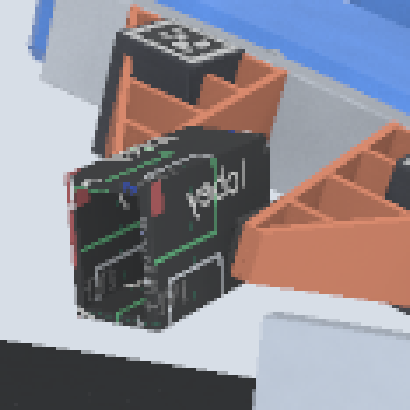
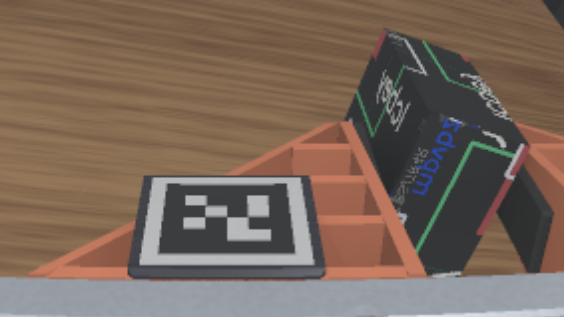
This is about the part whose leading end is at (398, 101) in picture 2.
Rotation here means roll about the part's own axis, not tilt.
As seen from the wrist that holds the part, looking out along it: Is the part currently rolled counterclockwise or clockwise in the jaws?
clockwise
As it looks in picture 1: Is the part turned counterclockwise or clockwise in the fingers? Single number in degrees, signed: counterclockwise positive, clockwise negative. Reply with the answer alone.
18
